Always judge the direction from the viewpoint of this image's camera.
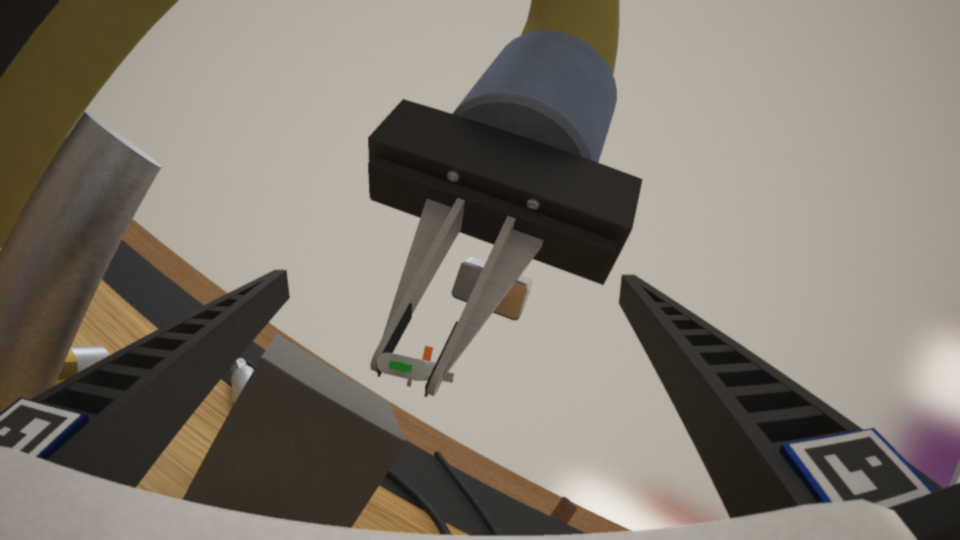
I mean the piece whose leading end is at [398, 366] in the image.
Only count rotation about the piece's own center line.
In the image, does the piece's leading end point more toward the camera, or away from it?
Toward
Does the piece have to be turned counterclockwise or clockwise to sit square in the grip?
Clockwise
